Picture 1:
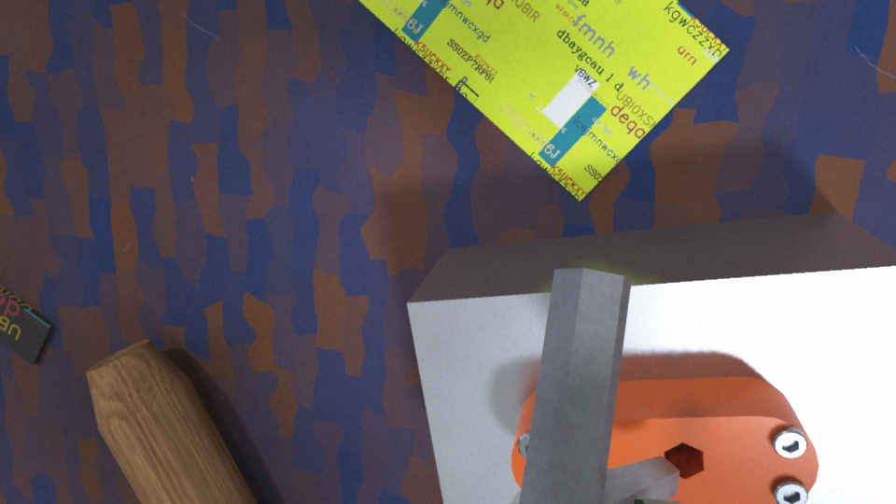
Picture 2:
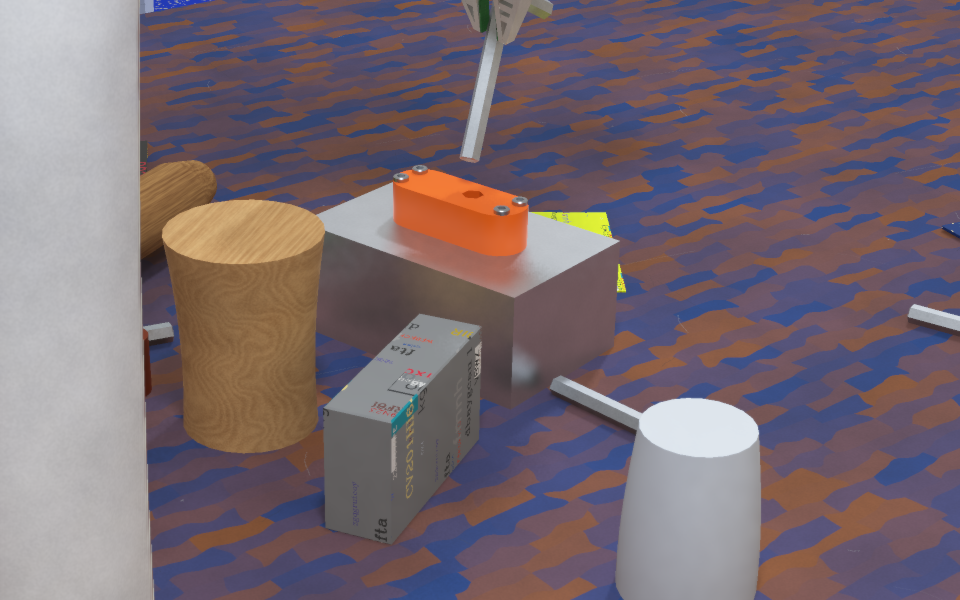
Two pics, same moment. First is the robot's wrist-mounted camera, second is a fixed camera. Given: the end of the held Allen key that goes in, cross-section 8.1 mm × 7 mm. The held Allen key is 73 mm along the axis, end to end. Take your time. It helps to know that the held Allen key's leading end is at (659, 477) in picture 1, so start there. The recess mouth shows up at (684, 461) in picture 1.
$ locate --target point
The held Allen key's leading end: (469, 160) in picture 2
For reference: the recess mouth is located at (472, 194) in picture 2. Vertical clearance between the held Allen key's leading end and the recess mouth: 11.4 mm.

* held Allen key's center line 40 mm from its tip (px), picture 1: (618, 496)
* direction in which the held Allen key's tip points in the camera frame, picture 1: [0.42, 0.24, 0.87]
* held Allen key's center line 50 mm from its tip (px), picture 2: (495, 37)
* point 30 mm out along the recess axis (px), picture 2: (474, 121)
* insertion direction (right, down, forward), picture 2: [-0.02, 0.90, 0.43]
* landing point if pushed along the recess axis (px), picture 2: (468, 187)
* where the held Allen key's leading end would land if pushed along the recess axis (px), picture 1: (654, 443)
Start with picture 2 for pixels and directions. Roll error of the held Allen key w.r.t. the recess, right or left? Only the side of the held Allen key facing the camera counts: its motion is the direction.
left
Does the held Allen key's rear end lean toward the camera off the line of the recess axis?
no
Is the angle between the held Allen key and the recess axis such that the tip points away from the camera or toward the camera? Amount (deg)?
toward, 31 degrees
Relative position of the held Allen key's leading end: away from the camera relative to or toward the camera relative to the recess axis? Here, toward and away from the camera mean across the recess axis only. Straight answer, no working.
away
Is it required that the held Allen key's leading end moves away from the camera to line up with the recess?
no
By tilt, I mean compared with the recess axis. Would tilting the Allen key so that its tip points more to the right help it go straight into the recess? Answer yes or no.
yes
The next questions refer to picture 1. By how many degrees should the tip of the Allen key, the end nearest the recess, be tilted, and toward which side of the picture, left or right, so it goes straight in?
7° to the left
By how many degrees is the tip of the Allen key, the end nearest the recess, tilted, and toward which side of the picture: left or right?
7° to the right
